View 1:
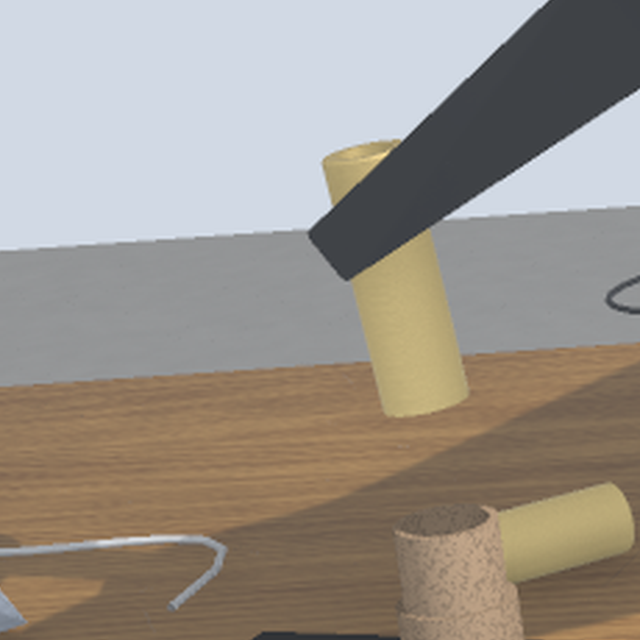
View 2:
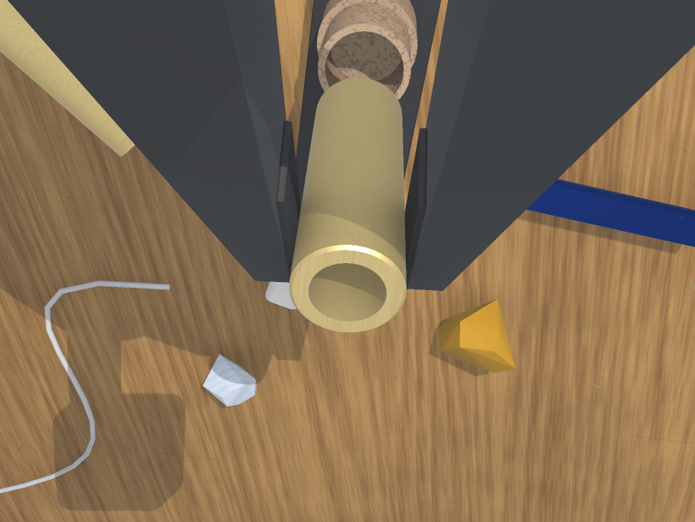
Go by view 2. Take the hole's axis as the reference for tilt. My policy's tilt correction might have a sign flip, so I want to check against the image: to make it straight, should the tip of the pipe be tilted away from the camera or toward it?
The tip should be tilted away from the camera.
